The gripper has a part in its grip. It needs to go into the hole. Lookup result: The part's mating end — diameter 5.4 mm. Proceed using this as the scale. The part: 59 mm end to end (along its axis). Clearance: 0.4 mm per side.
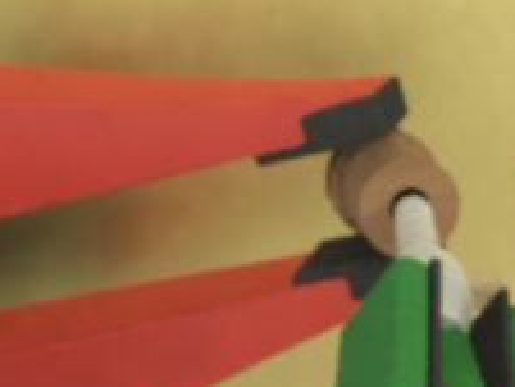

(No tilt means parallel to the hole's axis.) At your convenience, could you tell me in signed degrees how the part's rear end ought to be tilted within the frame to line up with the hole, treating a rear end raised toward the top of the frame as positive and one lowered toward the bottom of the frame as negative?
+15°
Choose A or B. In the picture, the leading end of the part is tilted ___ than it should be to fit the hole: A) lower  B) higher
B
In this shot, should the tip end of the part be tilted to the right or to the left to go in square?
It should be tilted to the left.
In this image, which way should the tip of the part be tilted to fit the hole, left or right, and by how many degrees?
Left, 8 degrees
